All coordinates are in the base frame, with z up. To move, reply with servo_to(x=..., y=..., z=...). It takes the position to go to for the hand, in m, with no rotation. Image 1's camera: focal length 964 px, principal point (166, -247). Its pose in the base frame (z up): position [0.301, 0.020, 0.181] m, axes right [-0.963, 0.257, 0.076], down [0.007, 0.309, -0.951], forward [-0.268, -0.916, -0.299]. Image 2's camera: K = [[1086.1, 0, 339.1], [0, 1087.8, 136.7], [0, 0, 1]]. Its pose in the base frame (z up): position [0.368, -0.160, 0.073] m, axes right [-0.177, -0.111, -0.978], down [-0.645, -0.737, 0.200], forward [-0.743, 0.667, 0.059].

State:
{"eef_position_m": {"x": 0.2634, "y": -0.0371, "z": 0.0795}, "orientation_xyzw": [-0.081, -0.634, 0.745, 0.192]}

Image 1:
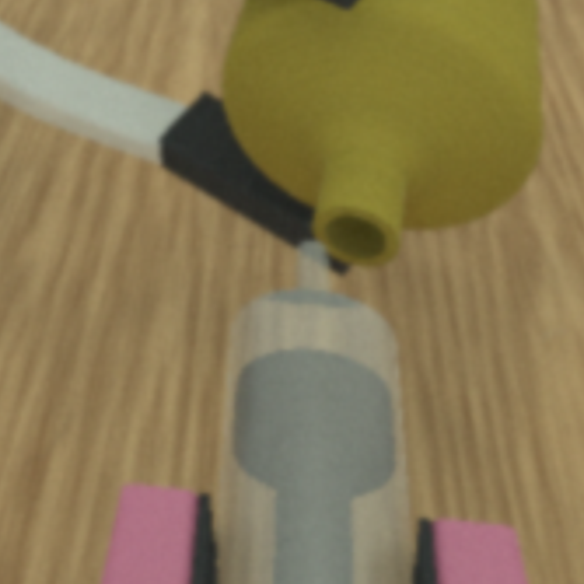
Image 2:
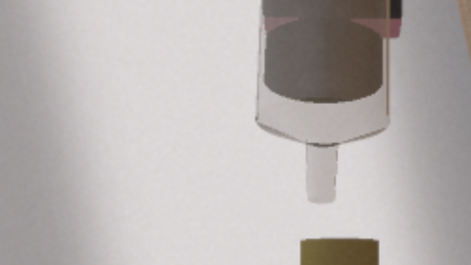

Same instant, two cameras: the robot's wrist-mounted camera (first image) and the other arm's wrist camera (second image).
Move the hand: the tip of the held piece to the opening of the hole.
servo_to(x=0.2562, y=-0.0392, z=0.0784)
